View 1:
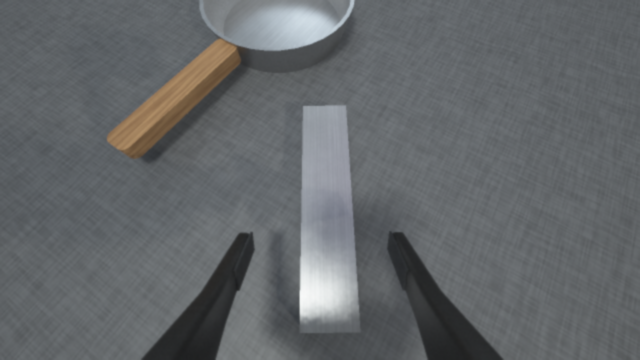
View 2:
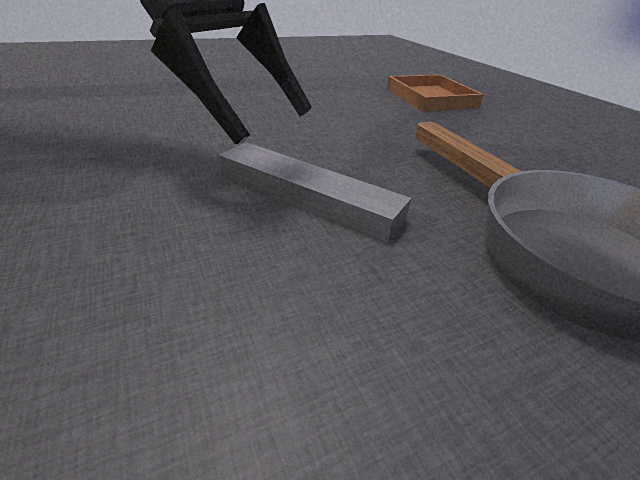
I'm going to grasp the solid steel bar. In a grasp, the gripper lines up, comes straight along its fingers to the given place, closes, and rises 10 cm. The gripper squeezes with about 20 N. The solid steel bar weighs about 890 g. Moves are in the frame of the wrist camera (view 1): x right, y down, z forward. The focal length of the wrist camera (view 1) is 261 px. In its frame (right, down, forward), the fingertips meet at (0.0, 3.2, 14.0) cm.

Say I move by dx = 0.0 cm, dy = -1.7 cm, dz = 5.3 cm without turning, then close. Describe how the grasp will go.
It's held firmly, and lifts cleanly.
